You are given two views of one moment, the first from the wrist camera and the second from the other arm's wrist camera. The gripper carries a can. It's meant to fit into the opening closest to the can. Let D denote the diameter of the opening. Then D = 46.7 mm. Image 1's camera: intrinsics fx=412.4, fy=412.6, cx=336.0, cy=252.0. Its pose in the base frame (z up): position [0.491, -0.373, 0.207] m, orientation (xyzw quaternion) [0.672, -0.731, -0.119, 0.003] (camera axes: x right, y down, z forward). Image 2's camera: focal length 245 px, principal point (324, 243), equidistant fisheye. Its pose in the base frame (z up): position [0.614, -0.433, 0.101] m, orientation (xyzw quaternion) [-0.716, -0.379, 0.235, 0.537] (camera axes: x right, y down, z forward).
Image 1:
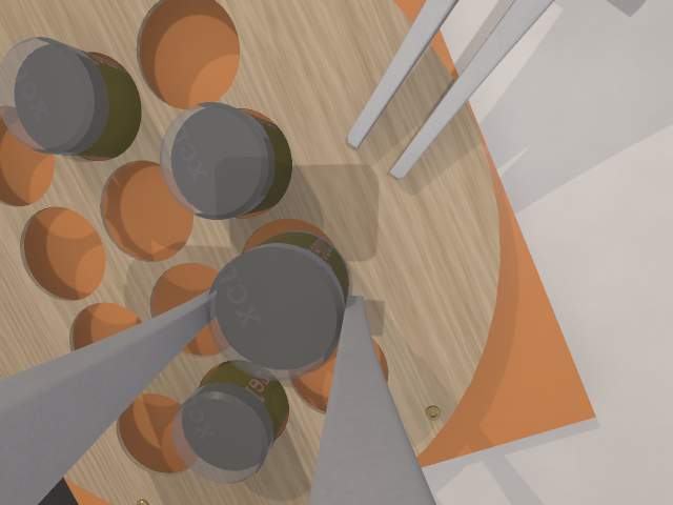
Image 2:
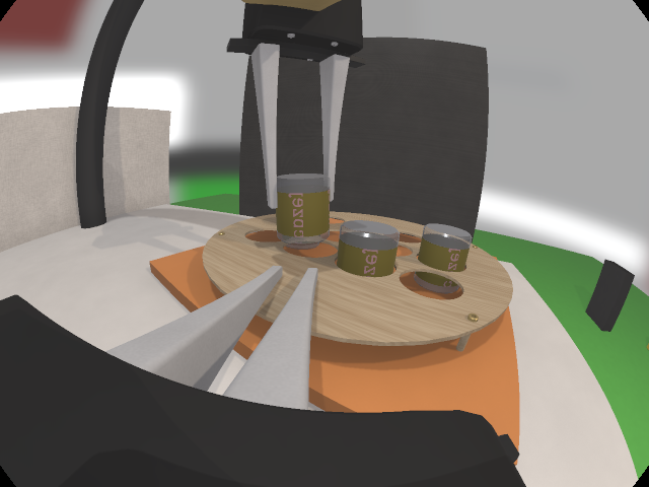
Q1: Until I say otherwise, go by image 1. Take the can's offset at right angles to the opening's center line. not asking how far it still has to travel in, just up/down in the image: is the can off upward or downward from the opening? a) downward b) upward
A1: a

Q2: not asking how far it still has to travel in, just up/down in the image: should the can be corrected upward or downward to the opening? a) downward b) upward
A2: b

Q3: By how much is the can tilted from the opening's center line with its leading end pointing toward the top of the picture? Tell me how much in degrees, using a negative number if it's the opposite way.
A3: -1

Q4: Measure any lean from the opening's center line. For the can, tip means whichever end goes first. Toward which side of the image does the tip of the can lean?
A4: Left

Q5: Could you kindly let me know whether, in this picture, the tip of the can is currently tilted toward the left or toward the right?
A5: The tip is tilted toward the left.
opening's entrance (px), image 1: (289, 270)
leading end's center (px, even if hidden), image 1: (298, 280)
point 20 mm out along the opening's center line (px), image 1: (276, 281)
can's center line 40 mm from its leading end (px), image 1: (279, 308)
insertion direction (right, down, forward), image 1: [0.16, -0.18, 0.97]
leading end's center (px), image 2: (303, 236)
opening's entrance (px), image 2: (310, 247)
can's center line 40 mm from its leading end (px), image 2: (302, 188)
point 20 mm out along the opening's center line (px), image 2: (311, 224)
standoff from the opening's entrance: 9.6 mm
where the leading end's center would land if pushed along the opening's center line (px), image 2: (302, 247)
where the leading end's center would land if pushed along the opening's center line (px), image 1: (303, 275)
